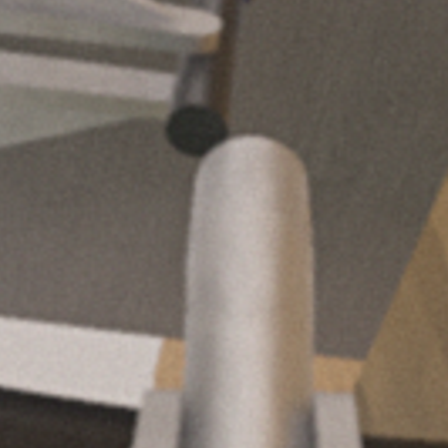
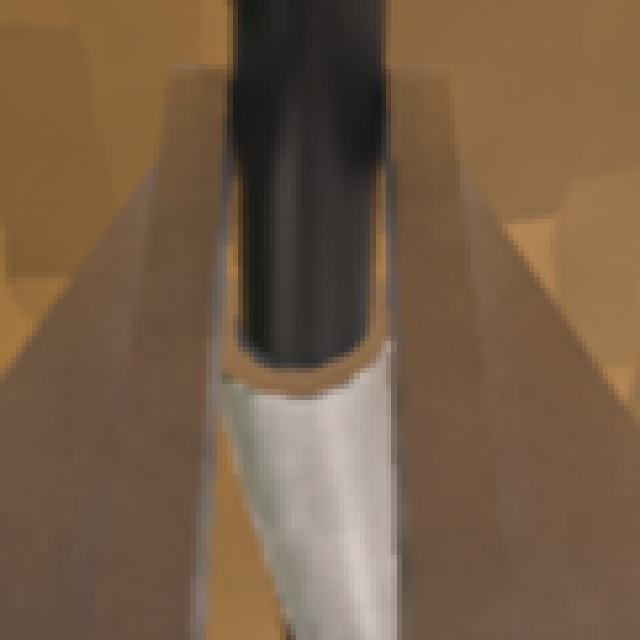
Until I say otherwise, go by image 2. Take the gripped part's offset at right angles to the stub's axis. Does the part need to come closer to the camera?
Yes.
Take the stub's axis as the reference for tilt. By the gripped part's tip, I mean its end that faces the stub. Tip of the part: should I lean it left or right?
Right.
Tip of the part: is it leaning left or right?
Left.
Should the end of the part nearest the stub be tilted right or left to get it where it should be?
right
